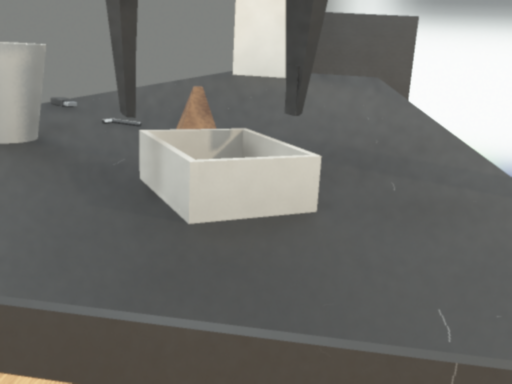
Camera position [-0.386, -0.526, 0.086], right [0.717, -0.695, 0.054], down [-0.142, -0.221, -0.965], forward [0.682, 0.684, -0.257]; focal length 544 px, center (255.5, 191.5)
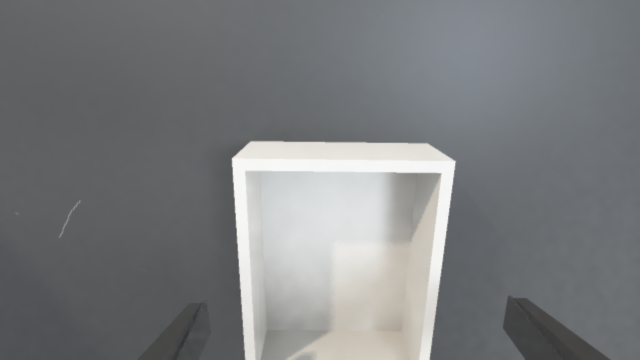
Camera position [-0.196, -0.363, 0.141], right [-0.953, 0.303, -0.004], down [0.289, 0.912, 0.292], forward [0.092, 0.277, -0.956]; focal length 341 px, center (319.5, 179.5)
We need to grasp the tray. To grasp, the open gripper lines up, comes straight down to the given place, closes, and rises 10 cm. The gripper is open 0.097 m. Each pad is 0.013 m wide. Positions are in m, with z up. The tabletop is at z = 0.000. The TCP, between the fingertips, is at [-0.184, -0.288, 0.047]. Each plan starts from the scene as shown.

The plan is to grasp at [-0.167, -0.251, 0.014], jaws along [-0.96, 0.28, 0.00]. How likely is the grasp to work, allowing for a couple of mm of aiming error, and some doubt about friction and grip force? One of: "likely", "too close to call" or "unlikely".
likely

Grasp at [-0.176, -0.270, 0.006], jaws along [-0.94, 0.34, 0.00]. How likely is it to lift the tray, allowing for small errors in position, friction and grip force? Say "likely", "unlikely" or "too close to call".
likely

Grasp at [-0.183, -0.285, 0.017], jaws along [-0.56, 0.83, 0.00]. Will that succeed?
No

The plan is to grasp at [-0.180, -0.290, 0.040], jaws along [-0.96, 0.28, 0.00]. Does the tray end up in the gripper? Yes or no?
No

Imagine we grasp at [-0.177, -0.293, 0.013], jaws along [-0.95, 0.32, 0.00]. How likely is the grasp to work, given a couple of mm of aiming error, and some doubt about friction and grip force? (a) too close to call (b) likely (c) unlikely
b

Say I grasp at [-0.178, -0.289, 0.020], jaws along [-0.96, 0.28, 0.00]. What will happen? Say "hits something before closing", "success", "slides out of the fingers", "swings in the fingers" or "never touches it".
success

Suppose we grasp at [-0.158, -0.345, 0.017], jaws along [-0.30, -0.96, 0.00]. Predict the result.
A finger hits the tray on the way in.

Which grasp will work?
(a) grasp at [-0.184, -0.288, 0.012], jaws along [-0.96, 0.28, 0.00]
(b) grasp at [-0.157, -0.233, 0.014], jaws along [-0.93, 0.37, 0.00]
(a)
